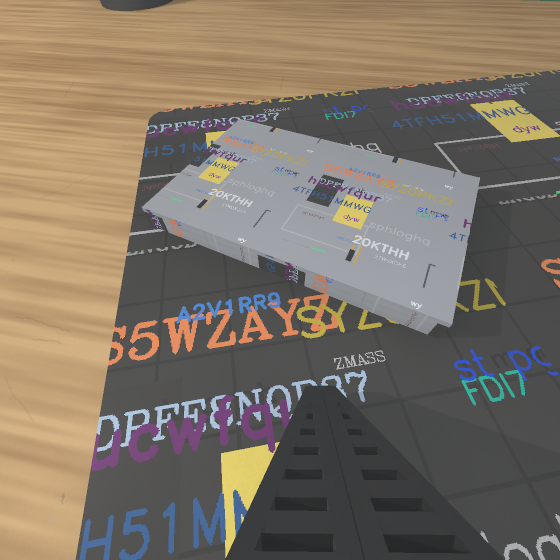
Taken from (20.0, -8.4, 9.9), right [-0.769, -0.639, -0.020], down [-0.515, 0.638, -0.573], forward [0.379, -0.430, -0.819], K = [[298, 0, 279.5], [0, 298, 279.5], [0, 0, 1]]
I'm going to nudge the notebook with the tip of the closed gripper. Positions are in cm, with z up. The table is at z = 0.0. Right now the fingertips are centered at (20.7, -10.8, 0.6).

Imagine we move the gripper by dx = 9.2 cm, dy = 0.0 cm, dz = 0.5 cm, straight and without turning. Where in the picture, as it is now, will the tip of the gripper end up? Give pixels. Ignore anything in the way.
(134, 238)

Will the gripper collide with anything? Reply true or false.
false
